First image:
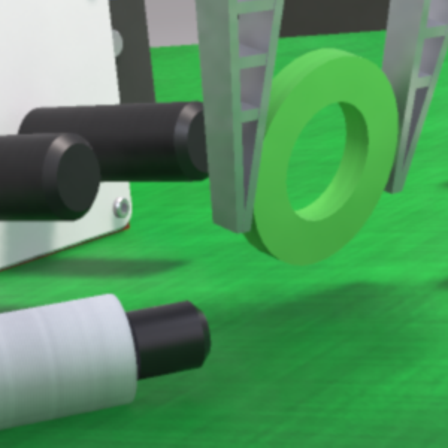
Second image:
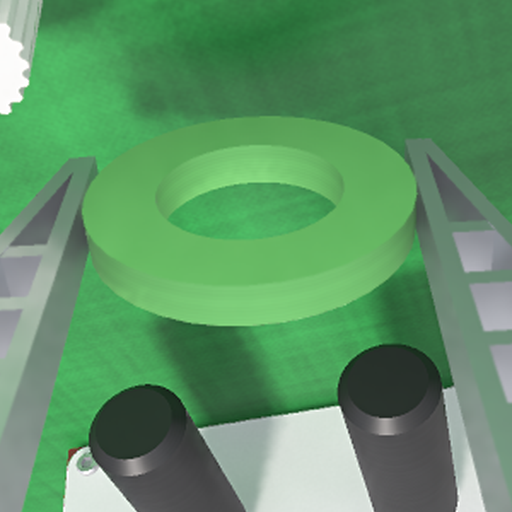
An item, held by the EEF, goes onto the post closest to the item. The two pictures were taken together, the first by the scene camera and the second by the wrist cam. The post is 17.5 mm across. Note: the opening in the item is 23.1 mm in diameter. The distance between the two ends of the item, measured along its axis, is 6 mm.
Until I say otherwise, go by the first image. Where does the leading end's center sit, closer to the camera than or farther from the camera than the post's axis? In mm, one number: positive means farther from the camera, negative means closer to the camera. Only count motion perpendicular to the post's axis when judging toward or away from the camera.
11.4

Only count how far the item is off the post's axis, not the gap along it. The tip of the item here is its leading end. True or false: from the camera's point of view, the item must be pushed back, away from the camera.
False

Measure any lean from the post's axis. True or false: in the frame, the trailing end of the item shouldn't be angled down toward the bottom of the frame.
True

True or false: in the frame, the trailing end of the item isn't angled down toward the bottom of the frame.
False
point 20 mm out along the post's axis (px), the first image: (160, 176)

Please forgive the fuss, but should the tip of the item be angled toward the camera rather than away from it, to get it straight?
Yes

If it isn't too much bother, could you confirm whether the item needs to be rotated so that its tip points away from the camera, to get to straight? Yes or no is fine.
No
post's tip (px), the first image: (79, 177)
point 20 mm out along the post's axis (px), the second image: (371, 312)
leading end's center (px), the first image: (305, 152)
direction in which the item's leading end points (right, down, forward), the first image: [-0.72, -0.26, 0.65]
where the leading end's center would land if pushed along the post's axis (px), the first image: (114, 156)
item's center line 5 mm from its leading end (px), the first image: (325, 160)
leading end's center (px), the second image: (253, 227)
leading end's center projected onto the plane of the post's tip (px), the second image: (317, 404)
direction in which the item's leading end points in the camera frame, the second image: [0.04, 0.82, 0.57]
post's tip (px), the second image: (387, 381)
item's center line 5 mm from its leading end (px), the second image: (250, 193)

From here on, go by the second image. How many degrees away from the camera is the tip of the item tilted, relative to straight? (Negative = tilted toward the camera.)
-15°

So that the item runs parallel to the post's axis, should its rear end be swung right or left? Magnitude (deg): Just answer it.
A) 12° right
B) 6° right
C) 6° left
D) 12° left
D

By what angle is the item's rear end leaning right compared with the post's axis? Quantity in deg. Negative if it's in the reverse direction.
12
